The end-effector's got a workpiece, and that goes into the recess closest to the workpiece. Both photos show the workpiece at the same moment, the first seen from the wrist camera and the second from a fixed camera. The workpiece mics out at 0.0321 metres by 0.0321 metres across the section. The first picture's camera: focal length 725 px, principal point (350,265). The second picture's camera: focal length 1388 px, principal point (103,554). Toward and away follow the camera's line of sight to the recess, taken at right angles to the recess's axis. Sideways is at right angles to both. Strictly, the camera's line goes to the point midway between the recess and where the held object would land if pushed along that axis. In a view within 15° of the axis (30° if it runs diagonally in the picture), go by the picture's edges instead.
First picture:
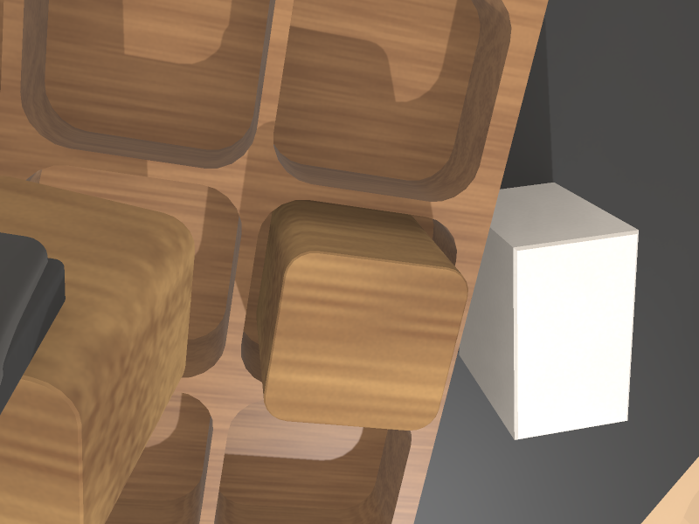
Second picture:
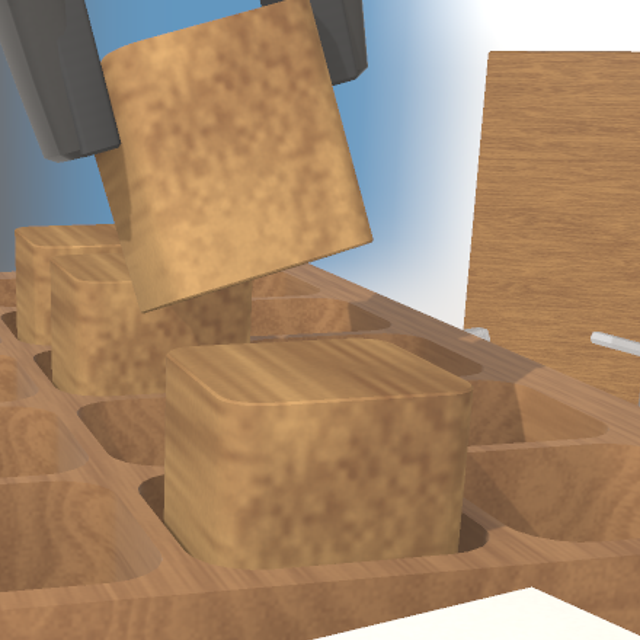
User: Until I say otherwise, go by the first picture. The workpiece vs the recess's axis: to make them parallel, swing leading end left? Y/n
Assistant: Yes
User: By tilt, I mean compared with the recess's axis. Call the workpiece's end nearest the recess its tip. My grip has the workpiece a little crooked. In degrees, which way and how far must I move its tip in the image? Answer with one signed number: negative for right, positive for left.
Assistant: 10°
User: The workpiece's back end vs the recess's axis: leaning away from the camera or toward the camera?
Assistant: Away
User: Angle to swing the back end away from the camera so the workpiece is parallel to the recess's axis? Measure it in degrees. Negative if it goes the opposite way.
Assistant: -18
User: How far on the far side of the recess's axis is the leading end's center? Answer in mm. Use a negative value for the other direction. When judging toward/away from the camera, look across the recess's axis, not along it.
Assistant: -5.8
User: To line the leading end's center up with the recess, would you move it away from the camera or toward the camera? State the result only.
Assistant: Away
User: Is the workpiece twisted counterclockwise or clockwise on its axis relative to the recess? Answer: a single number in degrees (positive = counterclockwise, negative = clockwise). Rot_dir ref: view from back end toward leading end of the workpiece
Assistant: 0
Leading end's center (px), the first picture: (88,286)
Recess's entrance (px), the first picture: (126,278)
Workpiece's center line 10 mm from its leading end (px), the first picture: (56,324)
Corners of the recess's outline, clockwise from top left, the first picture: (17,158), (247,191), (220,381), (8,363)
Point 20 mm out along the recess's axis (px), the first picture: (110,323)
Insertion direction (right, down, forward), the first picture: [-0.16, -0.34, 0.93]
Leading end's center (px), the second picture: (252,279)
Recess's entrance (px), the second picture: (212,426)
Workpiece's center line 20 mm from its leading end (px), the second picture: (216,153)
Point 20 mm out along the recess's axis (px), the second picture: (215,300)
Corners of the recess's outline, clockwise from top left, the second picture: (67,402), (287,390), (376,452), (120,469)
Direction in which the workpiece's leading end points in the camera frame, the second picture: [0.29, 0.94, 0.15]
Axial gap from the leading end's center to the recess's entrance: 22.4 mm
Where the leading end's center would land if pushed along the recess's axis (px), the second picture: (247,418)
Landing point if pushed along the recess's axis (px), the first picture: (110,240)
